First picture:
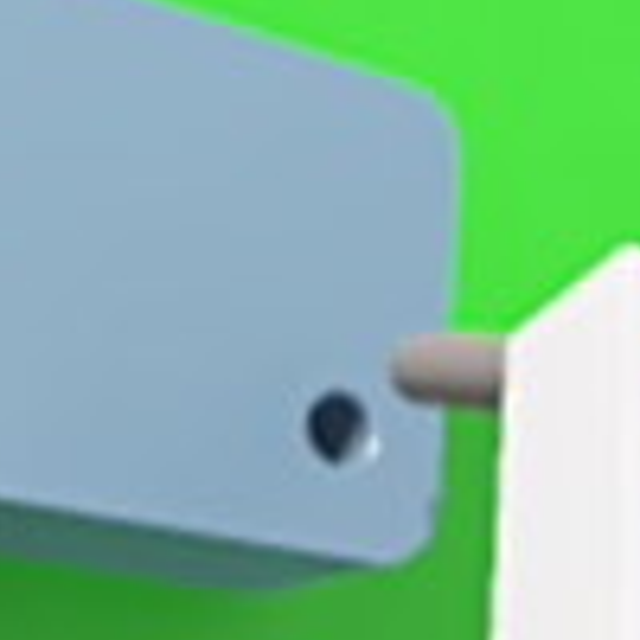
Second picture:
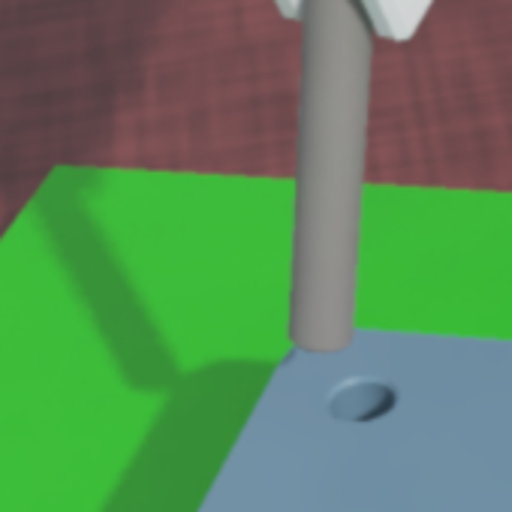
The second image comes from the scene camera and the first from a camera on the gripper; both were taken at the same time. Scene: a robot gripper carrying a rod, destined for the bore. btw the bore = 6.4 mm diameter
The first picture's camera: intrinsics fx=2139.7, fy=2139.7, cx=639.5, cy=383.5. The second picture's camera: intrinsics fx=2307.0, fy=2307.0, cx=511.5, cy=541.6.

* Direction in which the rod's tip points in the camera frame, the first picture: [-0.49, -0.03, 0.87]
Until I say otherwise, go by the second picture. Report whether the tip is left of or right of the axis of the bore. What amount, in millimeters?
Left, 2.9 mm
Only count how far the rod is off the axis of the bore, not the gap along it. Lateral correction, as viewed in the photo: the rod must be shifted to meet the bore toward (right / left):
Right
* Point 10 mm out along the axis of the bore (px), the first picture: (406, 408)
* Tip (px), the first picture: (420, 369)
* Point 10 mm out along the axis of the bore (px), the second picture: (346, 314)
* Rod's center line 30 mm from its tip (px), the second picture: (338, 23)
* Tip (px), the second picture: (320, 341)
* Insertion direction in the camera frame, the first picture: [-0.63, 0.19, 0.76]
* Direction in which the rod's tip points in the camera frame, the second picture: [-0.09, 0.87, 0.49]
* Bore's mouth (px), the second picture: (361, 398)
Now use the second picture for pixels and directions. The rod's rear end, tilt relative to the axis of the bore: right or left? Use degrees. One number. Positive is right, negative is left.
12.9
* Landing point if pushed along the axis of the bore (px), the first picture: (359, 390)
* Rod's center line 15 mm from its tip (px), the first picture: (498, 374)
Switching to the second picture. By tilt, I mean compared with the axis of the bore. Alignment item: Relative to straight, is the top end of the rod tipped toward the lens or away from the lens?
The top end is tipped 10.1° away from the lens.
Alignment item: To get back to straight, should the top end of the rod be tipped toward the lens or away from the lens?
The top end should be tipped 10.1° toward the lens.
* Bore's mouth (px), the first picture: (342, 429)
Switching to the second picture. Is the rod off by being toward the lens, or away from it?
Toward the lens, 2.8 mm.
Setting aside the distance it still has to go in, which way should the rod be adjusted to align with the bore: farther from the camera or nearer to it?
Farther
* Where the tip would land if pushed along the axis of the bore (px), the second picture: (335, 421)
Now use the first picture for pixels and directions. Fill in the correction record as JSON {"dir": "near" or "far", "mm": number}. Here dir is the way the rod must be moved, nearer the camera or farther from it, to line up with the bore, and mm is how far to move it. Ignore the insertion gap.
{"dir": "near", "mm": 3.0}
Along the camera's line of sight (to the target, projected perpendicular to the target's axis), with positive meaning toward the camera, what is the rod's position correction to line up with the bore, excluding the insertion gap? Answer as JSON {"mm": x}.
{"mm": 3.0}
